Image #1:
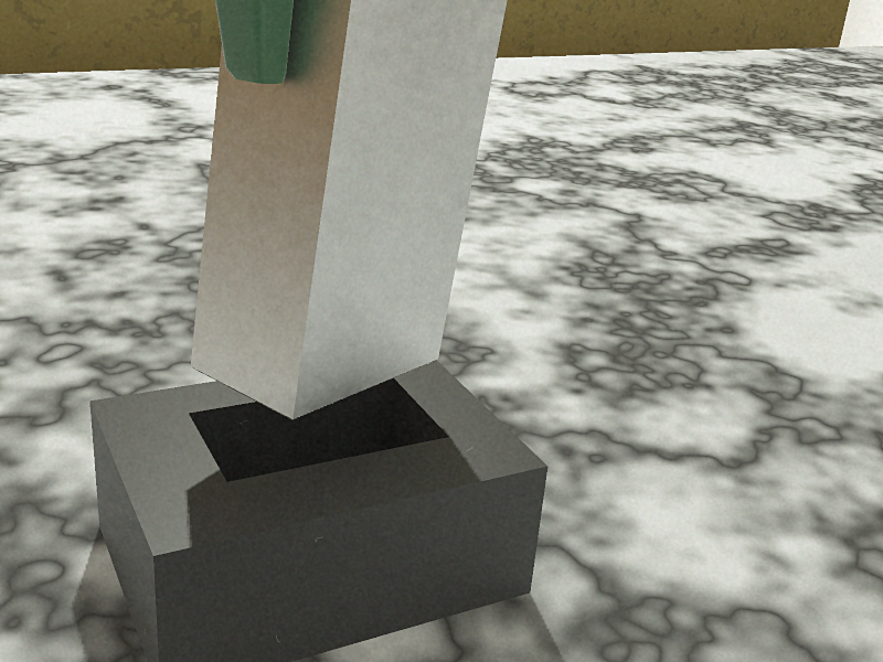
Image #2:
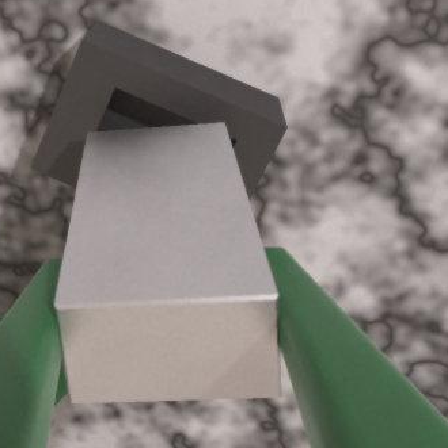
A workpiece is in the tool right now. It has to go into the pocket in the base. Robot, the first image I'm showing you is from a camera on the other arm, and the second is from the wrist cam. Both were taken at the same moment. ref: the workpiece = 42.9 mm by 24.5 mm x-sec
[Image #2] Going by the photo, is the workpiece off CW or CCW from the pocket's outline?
It's off 28° CCW.

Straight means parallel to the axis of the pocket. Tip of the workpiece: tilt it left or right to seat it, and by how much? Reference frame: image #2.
Right by 7°

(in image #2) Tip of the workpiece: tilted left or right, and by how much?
Left by 7°

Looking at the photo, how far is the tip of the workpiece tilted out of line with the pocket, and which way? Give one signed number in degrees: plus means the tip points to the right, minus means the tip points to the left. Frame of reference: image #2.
-7°
